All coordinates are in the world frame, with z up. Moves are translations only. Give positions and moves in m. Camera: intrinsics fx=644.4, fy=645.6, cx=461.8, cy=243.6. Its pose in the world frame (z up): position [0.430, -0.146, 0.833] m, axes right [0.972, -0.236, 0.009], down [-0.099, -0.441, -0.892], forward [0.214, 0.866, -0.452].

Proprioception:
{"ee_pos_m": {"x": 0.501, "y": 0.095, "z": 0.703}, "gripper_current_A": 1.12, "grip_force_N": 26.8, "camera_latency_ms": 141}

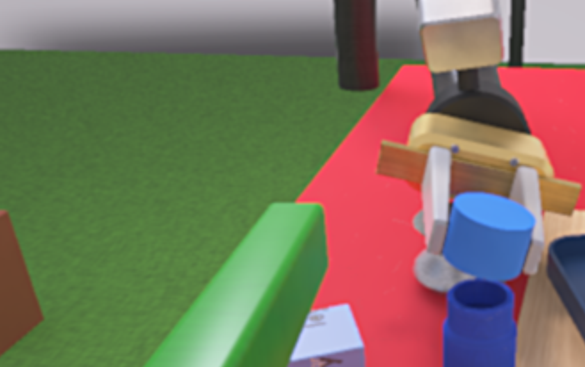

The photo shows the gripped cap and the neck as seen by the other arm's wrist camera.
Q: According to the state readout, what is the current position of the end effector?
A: {"x": 0.501, "y": 0.095, "z": 0.703}
